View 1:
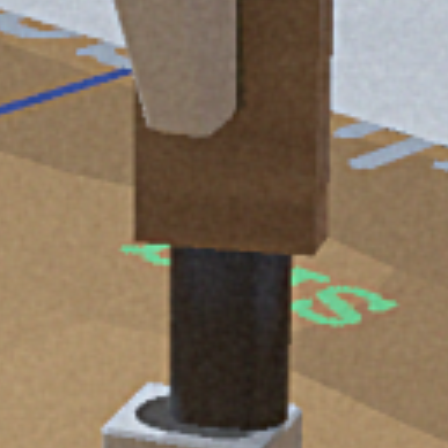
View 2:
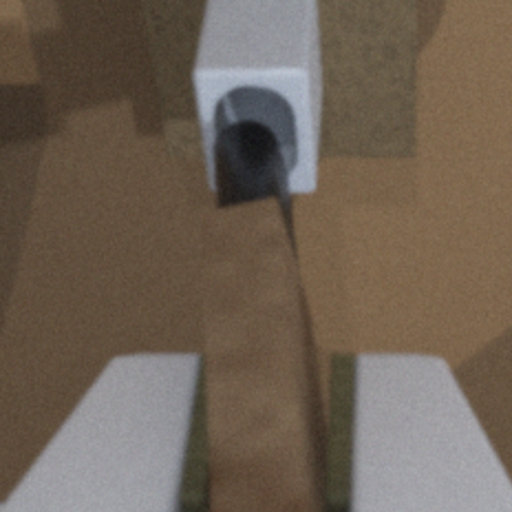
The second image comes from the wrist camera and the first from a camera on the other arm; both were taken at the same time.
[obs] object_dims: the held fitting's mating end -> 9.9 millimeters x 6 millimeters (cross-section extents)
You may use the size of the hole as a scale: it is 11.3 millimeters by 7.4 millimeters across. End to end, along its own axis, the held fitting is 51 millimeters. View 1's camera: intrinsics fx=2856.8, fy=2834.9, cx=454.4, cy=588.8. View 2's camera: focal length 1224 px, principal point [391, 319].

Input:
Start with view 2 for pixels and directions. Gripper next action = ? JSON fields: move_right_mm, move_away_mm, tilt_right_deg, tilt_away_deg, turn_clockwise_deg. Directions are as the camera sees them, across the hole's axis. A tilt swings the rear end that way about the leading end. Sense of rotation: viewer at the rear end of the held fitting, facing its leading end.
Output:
{"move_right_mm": 0.2, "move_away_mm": -2.6, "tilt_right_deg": -7, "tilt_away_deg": 3, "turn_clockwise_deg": 9}
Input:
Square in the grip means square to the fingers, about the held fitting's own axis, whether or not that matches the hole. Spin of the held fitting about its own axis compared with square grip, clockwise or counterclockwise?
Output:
Counterclockwise
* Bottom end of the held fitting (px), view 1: [228, 418]
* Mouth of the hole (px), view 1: [202, 416]
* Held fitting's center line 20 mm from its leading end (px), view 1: [232, 177]
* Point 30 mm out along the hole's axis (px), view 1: [197, 63]
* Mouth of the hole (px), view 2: [256, 136]
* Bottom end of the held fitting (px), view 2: [251, 162]
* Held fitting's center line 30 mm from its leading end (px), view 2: [271, 405]
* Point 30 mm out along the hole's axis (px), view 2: [225, 387]
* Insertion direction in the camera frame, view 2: [0.00, -0.72, 0.69]
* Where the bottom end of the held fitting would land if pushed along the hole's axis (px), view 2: [251, 158]
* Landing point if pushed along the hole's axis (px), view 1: [228, 424]
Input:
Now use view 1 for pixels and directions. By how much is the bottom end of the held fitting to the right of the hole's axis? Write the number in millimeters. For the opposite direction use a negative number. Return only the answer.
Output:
2.1
